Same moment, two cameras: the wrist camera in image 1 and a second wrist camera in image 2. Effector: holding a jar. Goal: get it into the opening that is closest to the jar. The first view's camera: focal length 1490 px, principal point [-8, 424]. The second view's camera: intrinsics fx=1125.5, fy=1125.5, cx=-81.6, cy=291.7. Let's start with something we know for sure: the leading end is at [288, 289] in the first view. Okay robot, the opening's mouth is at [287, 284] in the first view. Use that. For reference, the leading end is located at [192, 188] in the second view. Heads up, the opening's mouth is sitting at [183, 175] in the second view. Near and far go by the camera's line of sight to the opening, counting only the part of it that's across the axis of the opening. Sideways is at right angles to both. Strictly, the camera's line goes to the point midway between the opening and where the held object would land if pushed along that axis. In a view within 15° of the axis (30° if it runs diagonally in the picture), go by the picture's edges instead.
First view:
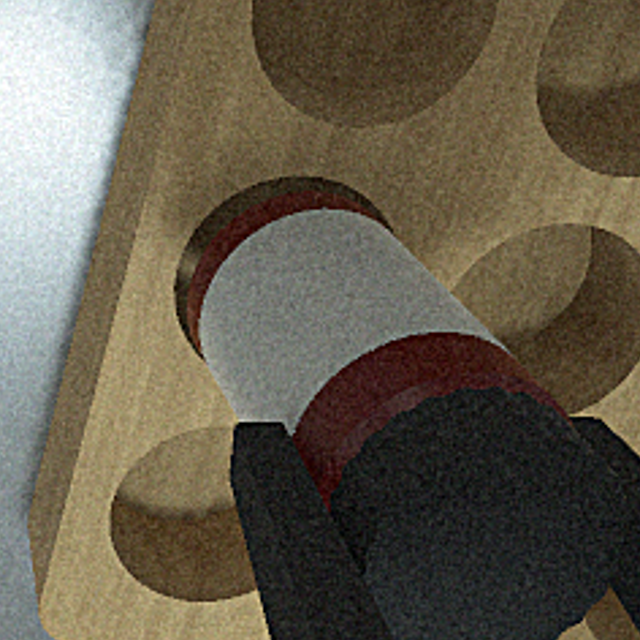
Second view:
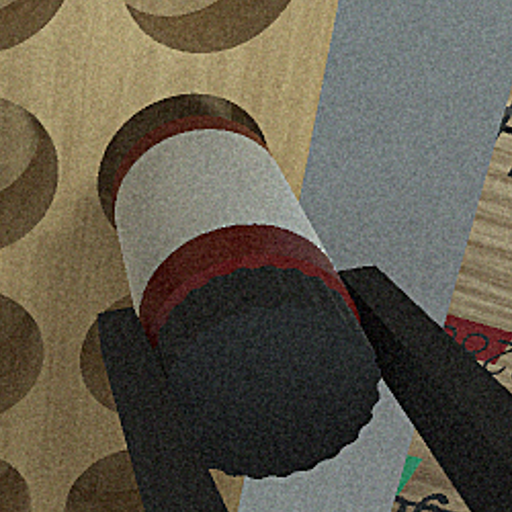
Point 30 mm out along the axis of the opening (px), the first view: [332, 369]
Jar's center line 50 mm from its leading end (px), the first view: [410, 447]
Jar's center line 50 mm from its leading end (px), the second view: [238, 310]
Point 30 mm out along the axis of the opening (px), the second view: [222, 238]
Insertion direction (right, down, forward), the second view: [-0.05, -0.49, 0.87]
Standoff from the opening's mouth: 0.4 cm
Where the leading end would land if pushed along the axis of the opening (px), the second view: [187, 180]
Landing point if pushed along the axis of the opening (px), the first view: [282, 277]

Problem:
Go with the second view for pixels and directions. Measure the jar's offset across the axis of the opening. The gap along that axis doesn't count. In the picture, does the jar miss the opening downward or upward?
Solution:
It misses downward in the picture.

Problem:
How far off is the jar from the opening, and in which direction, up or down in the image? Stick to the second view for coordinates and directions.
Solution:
1 mm down

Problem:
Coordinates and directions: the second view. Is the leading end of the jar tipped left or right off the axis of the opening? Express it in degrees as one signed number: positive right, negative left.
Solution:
+6

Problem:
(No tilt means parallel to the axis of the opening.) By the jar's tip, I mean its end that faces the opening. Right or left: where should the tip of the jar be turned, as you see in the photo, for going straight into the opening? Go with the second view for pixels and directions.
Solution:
left

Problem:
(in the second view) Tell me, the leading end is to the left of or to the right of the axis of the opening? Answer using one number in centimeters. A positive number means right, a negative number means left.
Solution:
+0.1

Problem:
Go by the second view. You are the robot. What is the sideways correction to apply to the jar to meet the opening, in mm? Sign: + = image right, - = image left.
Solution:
-1 mm
